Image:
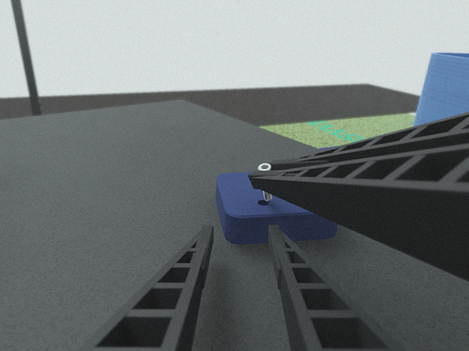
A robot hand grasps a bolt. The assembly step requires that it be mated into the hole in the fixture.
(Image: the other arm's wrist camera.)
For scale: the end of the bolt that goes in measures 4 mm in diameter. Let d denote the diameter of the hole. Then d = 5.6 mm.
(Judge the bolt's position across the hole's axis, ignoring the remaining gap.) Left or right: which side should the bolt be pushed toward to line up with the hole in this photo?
left

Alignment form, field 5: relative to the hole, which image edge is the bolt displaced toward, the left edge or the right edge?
Right edge

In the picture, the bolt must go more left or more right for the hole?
More left

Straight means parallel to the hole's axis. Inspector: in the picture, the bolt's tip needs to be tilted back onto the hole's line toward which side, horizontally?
Left

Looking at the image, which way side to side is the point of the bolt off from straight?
Right

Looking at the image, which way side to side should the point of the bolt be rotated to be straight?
Left

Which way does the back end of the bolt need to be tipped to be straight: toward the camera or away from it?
The back end needs to be tipped away from the camera.
